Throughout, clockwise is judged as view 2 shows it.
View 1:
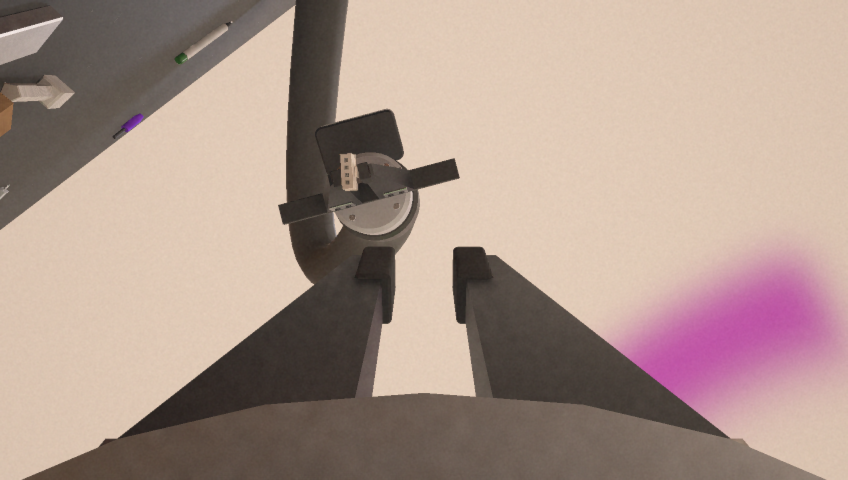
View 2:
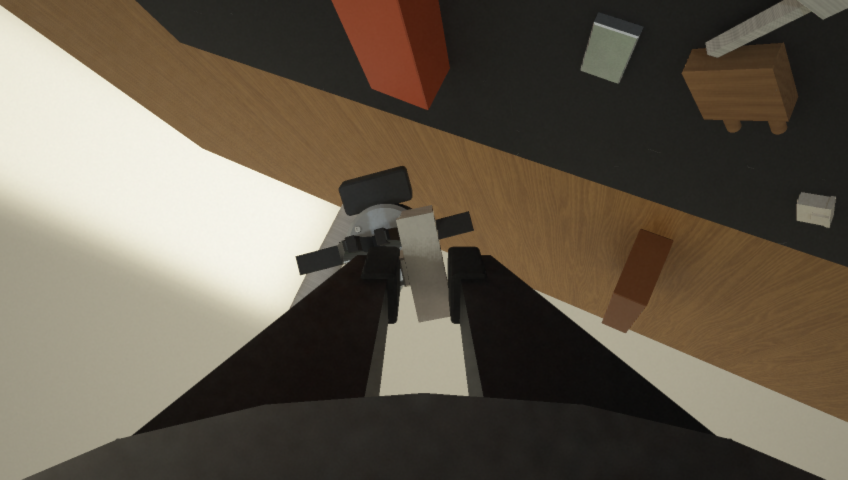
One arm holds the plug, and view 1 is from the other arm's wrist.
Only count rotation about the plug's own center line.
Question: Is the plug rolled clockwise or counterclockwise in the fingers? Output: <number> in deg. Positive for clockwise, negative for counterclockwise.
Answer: -12
